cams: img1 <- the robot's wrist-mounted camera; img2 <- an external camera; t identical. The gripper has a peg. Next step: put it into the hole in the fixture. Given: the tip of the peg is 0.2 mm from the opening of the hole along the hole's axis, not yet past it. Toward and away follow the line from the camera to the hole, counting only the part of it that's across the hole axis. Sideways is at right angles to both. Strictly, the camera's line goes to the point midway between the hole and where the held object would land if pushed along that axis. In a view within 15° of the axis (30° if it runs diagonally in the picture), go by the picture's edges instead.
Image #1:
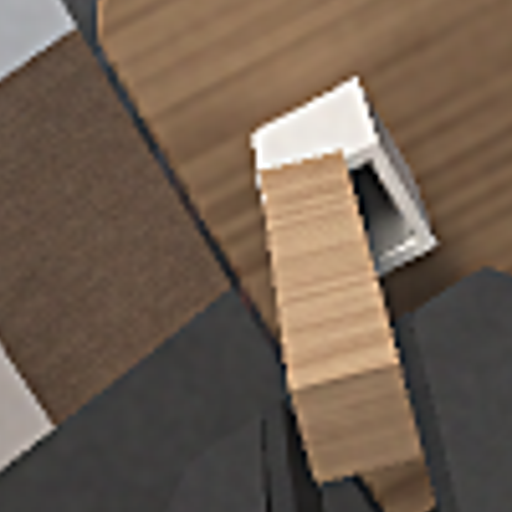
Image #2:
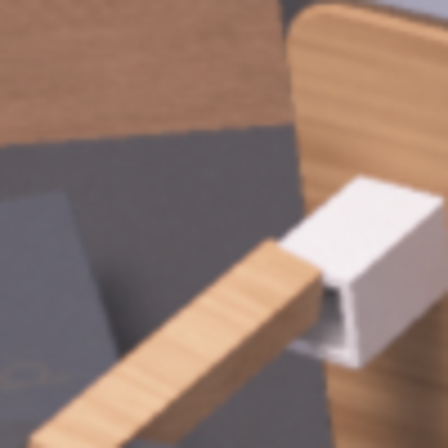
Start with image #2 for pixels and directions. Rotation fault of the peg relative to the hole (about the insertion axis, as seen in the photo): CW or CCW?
CW
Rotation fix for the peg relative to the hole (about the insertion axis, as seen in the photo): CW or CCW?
CCW
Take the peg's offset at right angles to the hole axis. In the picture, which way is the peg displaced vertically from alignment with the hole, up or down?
Up
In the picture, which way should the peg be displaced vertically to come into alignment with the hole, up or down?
Down
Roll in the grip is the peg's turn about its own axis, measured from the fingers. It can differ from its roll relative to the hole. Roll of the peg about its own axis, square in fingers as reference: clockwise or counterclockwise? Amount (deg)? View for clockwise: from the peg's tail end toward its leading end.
Clockwise, 22°
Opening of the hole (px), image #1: (350, 224)
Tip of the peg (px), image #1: (311, 198)
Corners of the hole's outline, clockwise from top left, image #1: (284, 207), (370, 162), (415, 239), (330, 284)
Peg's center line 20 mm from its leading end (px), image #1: (327, 277)
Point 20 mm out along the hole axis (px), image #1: (370, 304)
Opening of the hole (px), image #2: (311, 313)
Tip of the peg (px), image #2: (293, 280)
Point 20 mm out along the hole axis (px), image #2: (218, 393)
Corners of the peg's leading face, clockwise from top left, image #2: (269, 239), (325, 268), (317, 320), (262, 291)
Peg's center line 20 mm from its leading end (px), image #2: (199, 360)
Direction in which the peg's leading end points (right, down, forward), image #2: [0.48, -0.55, 0.68]
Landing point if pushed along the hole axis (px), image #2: (294, 279)
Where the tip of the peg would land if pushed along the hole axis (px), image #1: (310, 197)
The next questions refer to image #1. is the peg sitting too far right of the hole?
no
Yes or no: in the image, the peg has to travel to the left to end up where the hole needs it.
No
